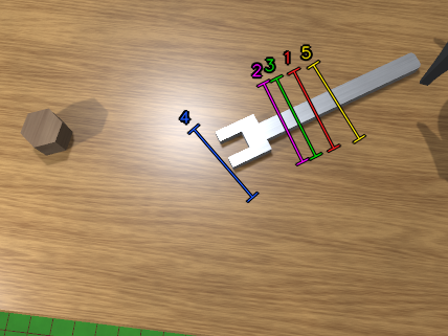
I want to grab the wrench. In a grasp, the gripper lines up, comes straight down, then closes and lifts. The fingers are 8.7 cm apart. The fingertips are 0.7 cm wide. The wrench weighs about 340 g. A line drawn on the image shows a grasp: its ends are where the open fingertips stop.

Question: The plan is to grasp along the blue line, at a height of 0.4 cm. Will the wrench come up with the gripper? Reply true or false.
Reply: false
